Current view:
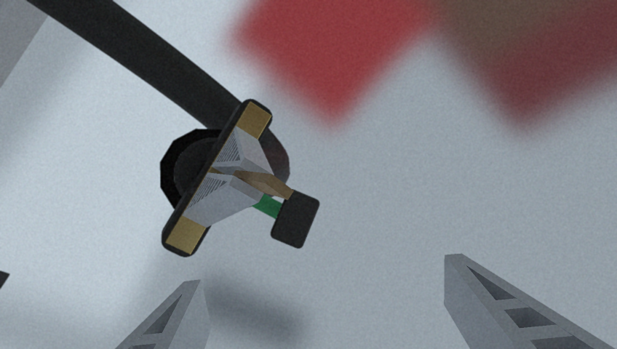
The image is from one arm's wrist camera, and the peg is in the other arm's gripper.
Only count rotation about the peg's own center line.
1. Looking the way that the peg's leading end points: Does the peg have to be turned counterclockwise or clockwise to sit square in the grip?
Clockwise

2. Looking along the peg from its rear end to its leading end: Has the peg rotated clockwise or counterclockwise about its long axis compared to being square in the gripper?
Counterclockwise
